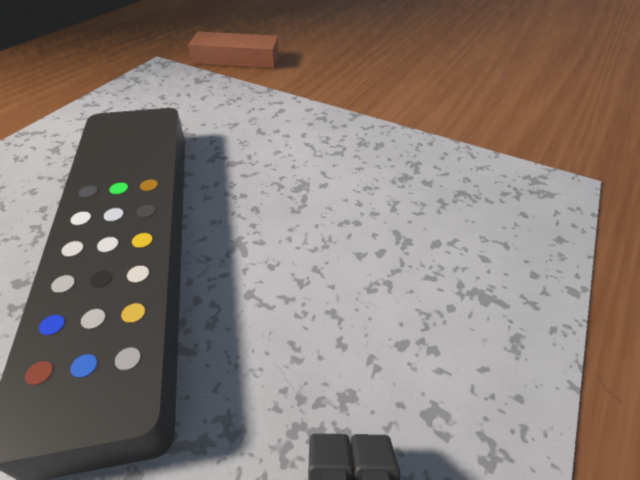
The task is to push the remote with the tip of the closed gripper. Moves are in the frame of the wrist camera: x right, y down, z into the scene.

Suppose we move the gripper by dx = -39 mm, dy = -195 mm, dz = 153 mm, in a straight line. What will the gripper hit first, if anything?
Nothing

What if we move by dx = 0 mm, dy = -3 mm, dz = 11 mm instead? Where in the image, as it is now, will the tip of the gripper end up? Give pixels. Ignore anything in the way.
(347, 422)
